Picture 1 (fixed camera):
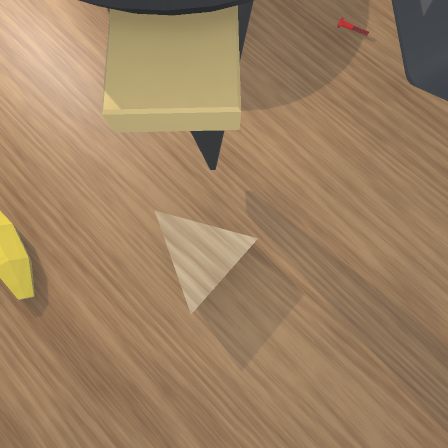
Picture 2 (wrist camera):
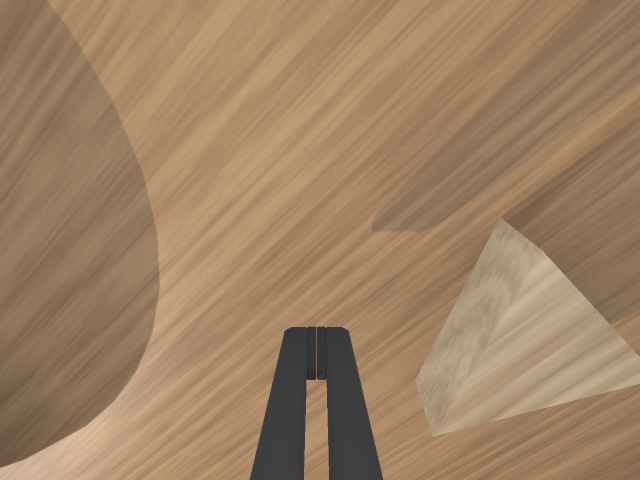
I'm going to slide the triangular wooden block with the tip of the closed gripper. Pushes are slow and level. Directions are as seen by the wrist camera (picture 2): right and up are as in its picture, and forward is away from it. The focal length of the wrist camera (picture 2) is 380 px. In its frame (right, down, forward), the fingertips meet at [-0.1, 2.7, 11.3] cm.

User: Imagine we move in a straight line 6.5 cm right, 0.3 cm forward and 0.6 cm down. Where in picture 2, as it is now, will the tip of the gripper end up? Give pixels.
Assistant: [527, 348]

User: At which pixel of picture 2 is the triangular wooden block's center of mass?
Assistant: [521, 336]

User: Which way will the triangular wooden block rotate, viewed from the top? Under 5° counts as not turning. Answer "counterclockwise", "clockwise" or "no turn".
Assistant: no turn
